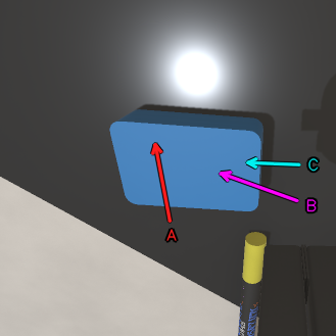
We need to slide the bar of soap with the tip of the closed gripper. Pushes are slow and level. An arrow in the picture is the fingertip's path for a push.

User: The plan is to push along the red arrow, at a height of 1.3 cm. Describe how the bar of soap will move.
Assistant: It slides, and turns clockwise by about 35° (seen from above).

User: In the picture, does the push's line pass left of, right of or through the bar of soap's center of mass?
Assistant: Left of it

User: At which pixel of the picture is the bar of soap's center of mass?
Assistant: [194, 161]

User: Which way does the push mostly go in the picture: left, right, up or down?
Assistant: up
